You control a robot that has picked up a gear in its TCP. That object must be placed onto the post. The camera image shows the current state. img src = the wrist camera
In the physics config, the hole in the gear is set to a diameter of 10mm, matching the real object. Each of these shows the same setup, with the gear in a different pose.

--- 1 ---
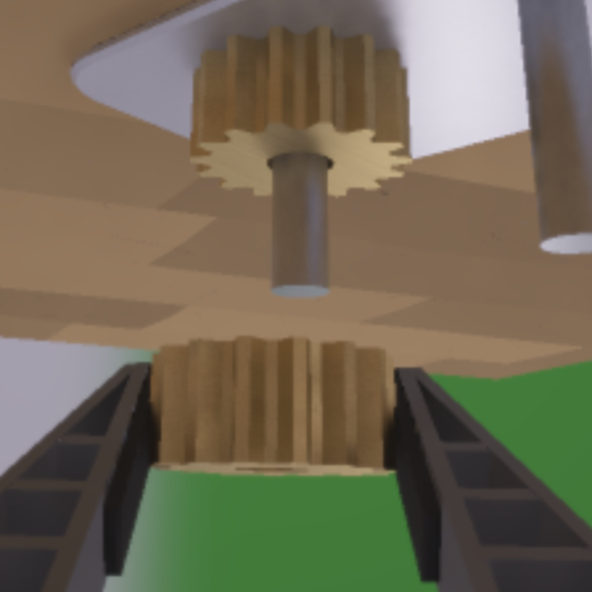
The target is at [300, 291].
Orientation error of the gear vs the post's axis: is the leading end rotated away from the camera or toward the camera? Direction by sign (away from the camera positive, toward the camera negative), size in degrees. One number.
0

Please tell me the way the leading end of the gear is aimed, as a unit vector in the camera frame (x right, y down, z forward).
[0.02, -0.93, 0.38]

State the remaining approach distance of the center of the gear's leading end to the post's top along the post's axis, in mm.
9.3 mm

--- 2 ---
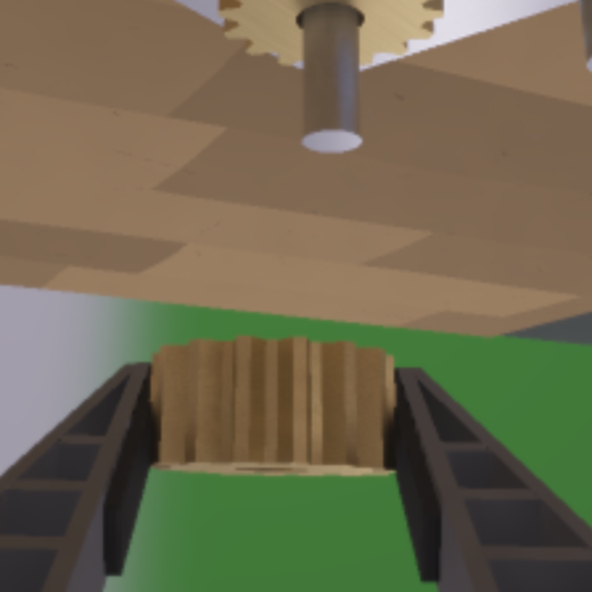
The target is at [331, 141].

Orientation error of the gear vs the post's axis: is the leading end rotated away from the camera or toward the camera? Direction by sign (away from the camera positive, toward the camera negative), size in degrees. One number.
0

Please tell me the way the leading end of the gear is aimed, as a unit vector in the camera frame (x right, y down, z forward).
[0.02, -0.93, 0.38]

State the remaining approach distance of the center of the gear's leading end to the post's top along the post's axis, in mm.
28.0 mm

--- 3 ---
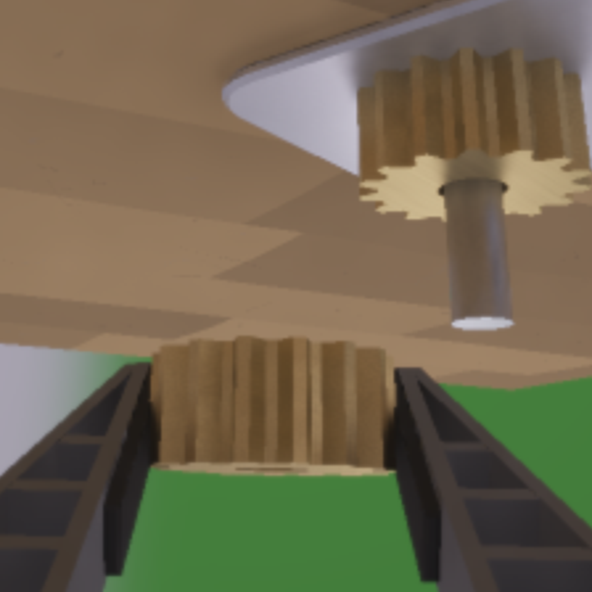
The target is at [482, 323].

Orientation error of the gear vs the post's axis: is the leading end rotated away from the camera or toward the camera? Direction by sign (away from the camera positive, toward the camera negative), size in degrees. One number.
0

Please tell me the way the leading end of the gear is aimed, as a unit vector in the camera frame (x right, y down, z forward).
[0.02, -0.93, 0.38]

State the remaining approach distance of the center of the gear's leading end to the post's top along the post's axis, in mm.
4.6 mm

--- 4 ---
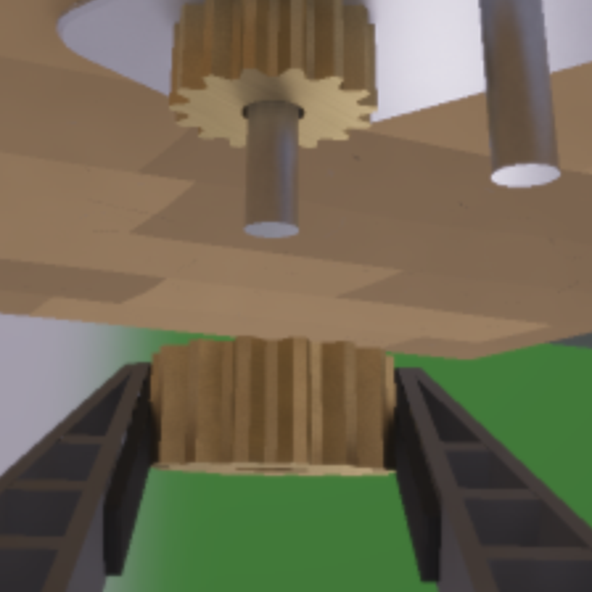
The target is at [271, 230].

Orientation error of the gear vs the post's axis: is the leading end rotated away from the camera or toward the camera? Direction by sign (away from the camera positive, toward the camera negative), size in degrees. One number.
0

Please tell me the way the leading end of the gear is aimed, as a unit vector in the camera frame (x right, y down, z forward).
[0.02, -0.93, 0.38]

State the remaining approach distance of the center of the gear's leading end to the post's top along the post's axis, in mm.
19.6 mm

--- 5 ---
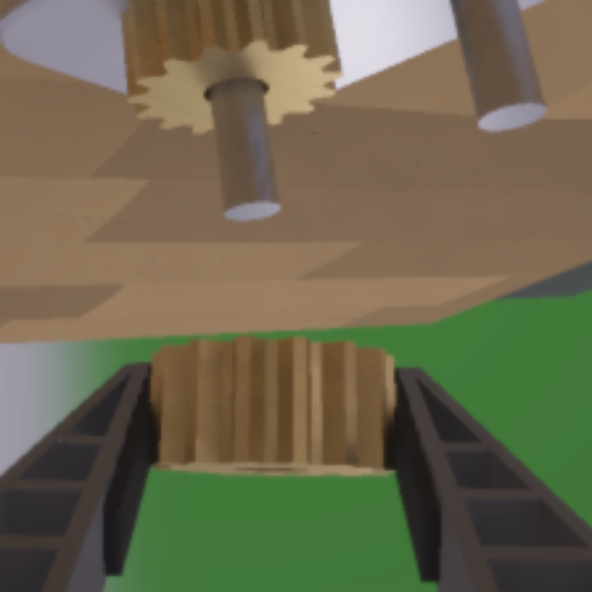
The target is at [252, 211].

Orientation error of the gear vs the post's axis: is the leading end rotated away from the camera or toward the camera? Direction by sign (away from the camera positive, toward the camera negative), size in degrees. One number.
1

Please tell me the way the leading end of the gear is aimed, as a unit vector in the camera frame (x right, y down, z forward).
[0.02, -0.93, 0.38]

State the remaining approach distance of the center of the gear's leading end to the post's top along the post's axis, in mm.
20.9 mm

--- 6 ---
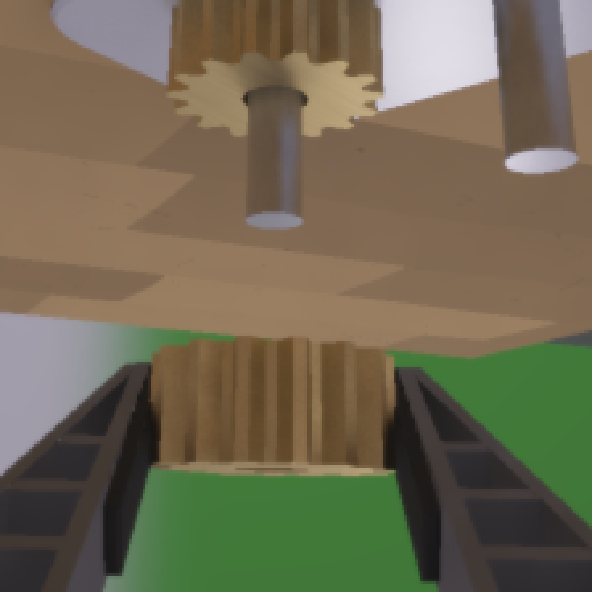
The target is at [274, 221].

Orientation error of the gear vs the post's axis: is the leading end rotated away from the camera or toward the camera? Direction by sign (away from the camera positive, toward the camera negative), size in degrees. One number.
0

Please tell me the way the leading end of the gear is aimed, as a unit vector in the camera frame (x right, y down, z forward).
[0.02, -0.93, 0.38]

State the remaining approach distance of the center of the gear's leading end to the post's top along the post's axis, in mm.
19.3 mm

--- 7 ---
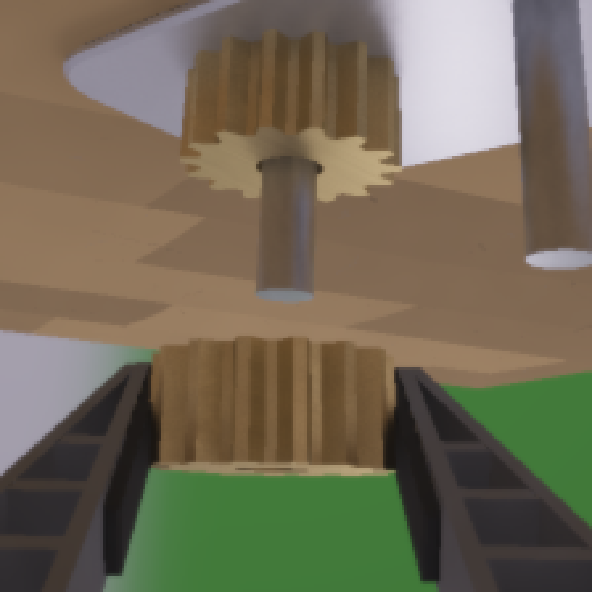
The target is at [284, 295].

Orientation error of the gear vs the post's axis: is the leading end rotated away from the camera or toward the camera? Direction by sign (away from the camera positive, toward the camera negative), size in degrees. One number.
0

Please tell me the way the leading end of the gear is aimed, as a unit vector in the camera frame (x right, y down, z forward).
[0.02, -0.93, 0.38]

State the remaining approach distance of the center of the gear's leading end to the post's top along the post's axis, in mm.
8.7 mm
